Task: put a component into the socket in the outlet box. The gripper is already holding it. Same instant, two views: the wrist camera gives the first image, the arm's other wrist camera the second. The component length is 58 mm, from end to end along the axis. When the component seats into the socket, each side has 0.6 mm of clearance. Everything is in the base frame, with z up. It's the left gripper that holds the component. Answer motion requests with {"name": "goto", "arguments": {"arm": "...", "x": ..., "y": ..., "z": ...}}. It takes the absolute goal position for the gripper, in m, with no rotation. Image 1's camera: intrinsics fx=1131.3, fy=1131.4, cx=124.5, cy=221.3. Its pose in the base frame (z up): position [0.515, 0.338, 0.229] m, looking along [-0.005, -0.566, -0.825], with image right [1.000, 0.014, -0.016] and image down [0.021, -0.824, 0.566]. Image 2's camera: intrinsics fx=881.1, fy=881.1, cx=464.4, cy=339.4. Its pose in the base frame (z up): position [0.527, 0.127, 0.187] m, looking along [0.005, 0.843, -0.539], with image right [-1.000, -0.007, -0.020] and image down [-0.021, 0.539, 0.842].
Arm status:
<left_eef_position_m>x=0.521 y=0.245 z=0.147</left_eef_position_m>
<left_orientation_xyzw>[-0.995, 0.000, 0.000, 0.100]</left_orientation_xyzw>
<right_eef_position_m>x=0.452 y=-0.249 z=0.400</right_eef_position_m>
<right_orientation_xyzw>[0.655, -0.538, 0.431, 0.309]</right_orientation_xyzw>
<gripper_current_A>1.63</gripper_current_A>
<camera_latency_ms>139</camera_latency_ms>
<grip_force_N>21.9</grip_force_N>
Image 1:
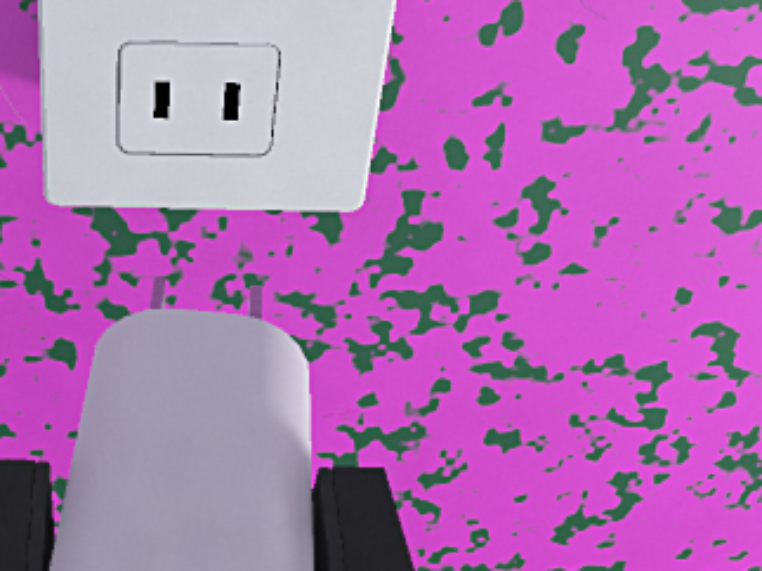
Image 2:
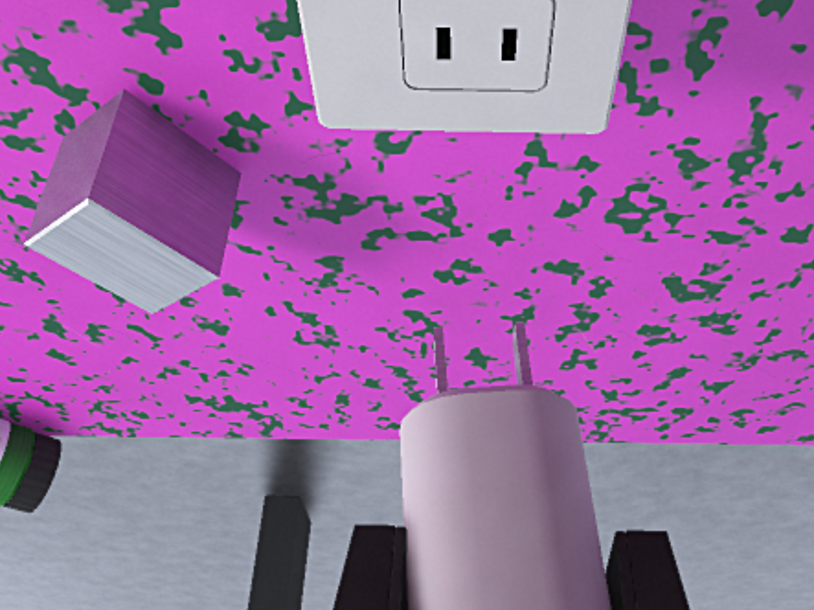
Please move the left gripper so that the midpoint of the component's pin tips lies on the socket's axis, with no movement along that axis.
{"name": "goto", "arguments": {"arm": "left", "x": 0.522, "y": 0.240, "z": 0.147}}
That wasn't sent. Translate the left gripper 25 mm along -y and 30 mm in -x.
{"name": "goto", "arguments": {"arm": "left", "x": 0.491, "y": 0.220, "z": 0.147}}
